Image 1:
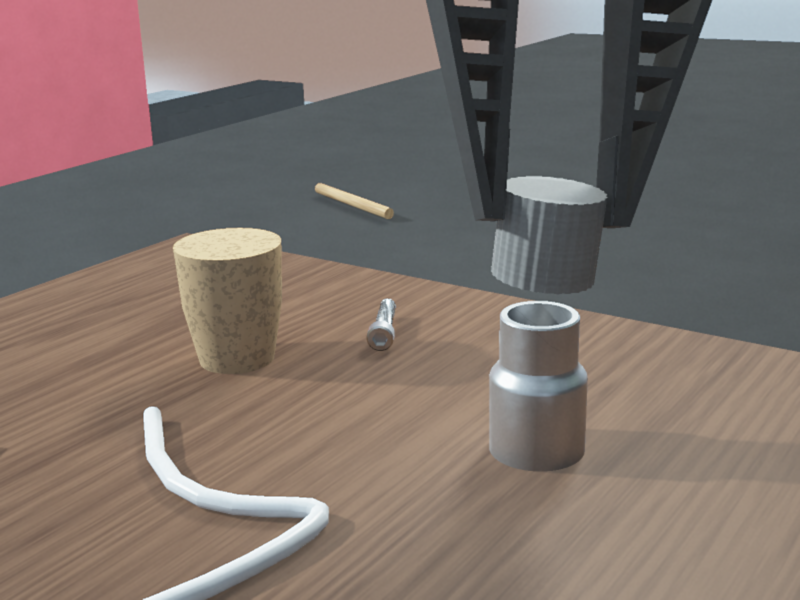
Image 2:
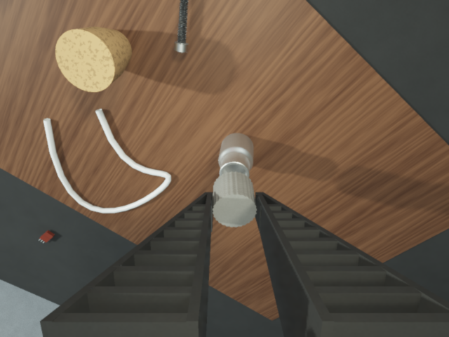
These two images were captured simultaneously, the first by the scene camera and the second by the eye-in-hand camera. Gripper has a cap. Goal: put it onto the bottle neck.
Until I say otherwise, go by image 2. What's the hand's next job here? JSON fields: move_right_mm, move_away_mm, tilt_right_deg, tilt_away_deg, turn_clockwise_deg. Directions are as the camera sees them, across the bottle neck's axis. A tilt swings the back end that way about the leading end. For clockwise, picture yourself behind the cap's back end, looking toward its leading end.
{"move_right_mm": -0.2, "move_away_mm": -2.5, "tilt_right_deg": -6, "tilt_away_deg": 0, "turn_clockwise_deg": 0}
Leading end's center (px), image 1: (542, 276)
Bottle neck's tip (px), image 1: (539, 314)
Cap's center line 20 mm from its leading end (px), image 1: (552, 201)
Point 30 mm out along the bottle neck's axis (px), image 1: (542, 204)
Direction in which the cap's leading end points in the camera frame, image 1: [-0.08, 0.93, 0.35]
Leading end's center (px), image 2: (233, 187)
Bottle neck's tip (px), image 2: (234, 175)
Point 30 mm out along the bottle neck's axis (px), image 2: (231, 202)
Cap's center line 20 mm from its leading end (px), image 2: (234, 208)
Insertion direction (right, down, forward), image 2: [0.10, -0.55, 0.83]
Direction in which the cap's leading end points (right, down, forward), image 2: [0.00, -0.56, 0.83]
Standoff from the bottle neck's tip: 12 mm
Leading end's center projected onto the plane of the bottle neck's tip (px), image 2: (234, 178)
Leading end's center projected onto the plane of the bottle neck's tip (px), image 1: (541, 317)
